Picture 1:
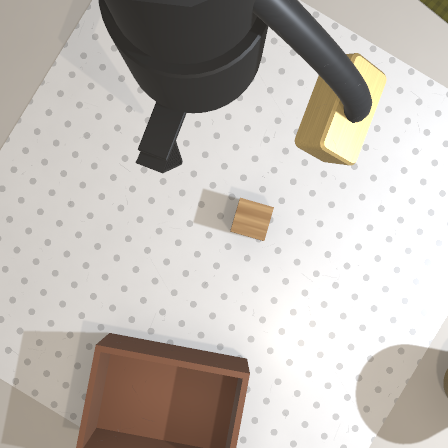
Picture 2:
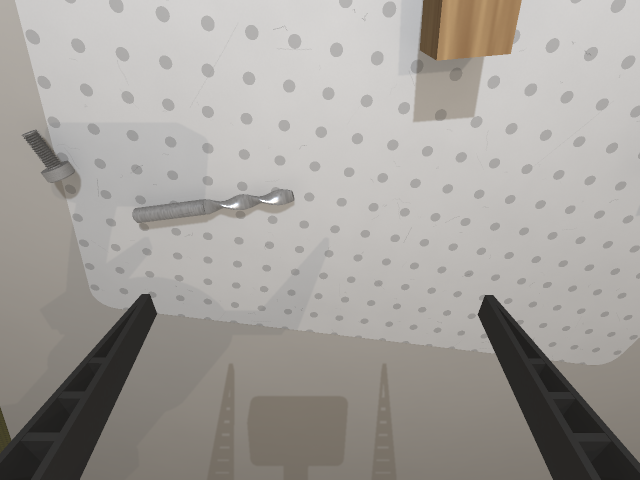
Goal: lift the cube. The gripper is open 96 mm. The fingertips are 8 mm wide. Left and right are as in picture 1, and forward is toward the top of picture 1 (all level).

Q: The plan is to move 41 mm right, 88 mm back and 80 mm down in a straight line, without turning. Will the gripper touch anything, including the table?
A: No
